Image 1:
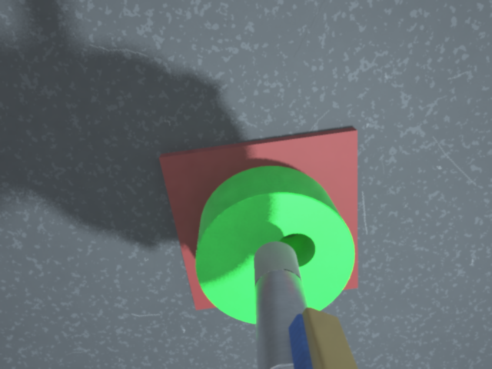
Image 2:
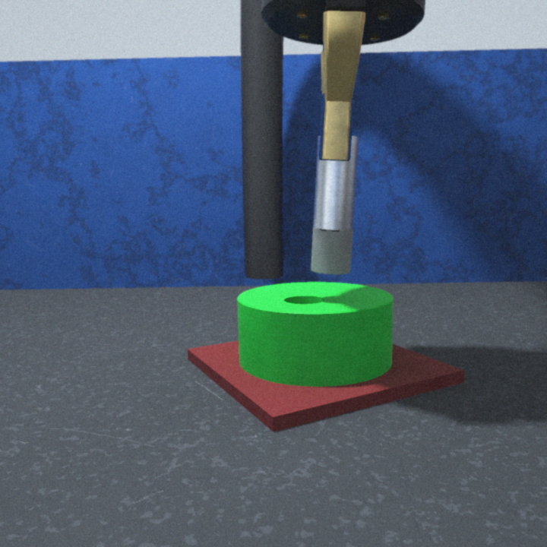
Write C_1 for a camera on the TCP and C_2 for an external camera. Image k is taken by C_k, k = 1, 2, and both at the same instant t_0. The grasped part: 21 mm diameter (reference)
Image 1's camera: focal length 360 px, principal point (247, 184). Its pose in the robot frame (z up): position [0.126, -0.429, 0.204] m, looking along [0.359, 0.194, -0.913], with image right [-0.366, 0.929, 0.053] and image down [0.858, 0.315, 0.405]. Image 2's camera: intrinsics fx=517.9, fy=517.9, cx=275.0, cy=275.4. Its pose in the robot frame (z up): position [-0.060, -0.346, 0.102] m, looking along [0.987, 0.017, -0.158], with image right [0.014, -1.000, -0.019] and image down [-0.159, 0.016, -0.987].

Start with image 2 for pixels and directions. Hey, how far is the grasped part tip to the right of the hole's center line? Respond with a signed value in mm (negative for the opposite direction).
14
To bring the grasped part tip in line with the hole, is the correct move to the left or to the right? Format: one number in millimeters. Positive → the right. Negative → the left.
-14
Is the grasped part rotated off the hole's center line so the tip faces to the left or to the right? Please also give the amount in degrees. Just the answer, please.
3° left
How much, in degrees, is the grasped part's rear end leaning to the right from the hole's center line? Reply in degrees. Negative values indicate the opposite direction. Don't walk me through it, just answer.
3
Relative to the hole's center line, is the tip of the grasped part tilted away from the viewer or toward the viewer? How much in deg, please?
1° away
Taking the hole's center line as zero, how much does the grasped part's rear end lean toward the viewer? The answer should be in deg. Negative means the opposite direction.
1
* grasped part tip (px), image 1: (275, 259)
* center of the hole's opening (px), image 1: (295, 251)
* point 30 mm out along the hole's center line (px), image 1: (306, 288)
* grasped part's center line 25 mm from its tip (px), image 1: (279, 293)
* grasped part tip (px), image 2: (330, 271)
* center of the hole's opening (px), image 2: (304, 299)
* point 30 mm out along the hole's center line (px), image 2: (303, 244)
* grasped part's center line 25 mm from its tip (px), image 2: (333, 224)
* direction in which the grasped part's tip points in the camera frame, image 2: [-0.04, 0.98, 0.17]
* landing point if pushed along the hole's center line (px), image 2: (330, 299)
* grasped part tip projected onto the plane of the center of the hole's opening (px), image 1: (271, 242)
